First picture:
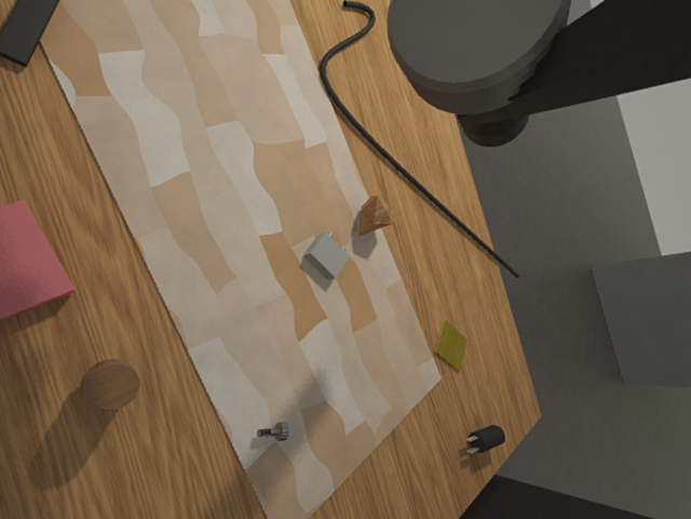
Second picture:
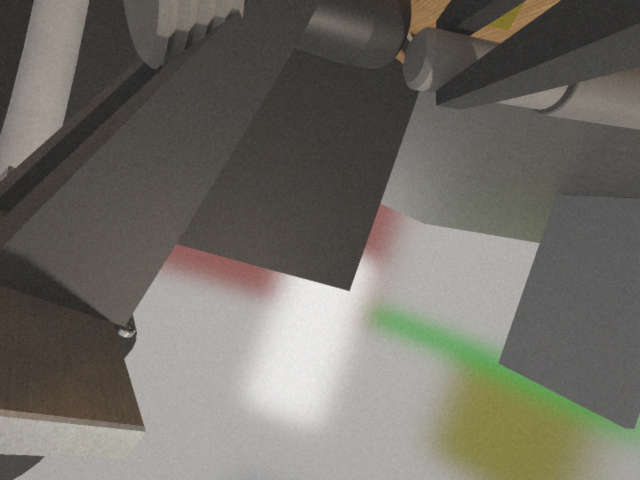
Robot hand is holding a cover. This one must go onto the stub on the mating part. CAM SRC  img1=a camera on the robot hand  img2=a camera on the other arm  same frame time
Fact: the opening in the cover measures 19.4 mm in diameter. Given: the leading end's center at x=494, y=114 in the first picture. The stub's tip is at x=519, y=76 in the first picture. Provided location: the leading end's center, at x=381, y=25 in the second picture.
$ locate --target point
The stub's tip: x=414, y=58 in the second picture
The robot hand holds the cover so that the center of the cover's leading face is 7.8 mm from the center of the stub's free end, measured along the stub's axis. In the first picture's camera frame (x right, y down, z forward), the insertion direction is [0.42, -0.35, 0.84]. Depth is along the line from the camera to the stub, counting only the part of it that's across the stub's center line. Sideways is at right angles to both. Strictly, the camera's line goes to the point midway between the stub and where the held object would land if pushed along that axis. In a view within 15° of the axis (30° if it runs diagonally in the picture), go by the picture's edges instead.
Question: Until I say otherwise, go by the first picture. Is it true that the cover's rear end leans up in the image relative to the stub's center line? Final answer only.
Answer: Yes

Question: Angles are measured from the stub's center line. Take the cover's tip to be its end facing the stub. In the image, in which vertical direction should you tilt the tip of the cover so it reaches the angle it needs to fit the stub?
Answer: Up

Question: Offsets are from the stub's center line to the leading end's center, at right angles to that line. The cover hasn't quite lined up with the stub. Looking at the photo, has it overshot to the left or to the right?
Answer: It has overshot to the left.

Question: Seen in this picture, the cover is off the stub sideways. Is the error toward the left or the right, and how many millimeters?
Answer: Toward the left, 6.7 mm

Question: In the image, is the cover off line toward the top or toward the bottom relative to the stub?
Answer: Toward the bottom

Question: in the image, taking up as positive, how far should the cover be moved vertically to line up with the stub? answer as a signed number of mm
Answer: +13.8 mm
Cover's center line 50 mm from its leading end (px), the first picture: x=481, y=50
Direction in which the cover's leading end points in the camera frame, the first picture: [0.41, 0.00, 0.91]
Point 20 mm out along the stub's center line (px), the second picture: x=355, y=47
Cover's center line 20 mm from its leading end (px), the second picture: x=334, y=13
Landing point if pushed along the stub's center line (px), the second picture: x=402, y=30
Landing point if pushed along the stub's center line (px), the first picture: x=496, y=114

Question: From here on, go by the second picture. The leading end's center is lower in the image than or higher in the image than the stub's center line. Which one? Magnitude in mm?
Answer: Higher, 7.1 mm

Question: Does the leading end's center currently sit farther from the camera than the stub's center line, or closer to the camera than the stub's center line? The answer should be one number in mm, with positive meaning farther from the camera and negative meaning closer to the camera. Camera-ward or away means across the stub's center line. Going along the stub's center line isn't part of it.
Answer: +13.6
